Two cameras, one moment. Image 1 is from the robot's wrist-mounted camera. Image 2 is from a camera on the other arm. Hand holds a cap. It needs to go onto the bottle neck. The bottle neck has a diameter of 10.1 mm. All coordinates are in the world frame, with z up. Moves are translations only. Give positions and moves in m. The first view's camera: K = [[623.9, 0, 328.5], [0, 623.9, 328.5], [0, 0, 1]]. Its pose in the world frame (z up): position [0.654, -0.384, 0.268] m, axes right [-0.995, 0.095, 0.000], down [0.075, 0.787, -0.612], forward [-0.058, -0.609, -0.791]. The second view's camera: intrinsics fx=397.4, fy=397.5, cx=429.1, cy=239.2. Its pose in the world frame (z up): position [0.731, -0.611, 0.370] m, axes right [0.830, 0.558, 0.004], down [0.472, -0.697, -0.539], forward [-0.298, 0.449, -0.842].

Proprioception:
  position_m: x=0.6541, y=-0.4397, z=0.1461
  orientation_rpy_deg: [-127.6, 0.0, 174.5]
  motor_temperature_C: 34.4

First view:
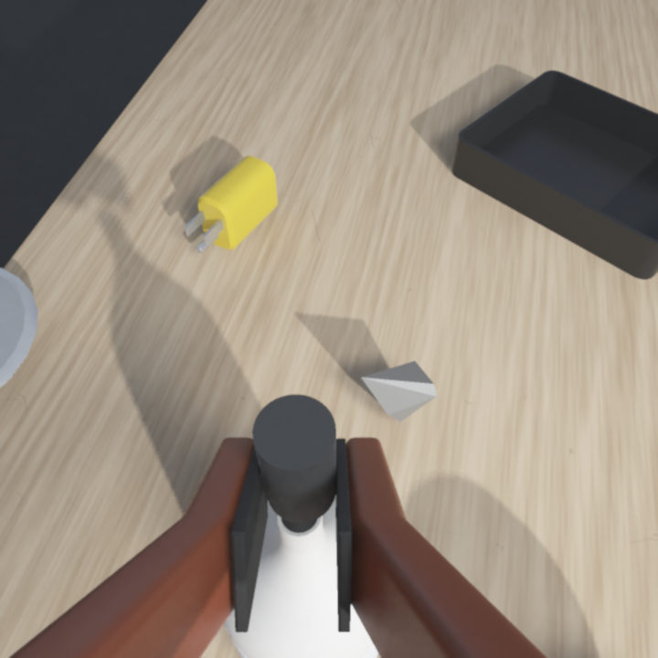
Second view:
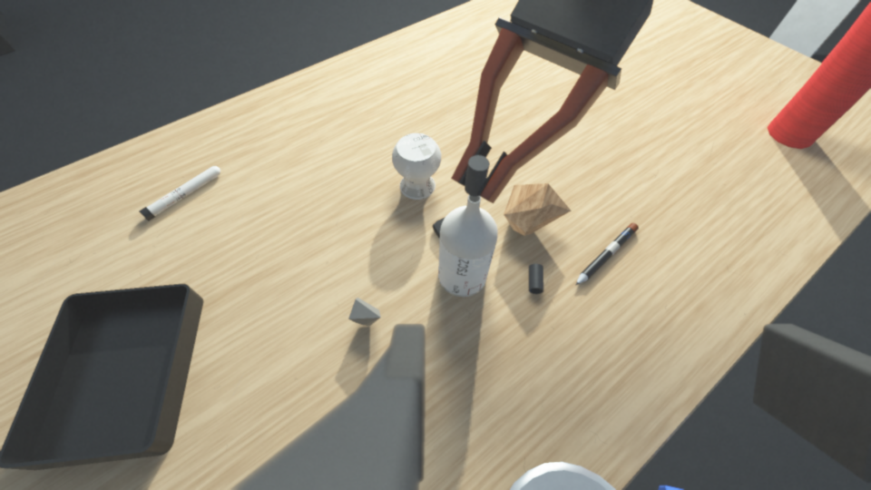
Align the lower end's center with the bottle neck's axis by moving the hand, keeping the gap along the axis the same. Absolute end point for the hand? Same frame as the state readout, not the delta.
x=0.6550, y=-0.4386, z=0.1461
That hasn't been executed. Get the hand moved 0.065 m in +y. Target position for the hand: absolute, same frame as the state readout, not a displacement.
x=0.6541, y=-0.3747, z=0.1461
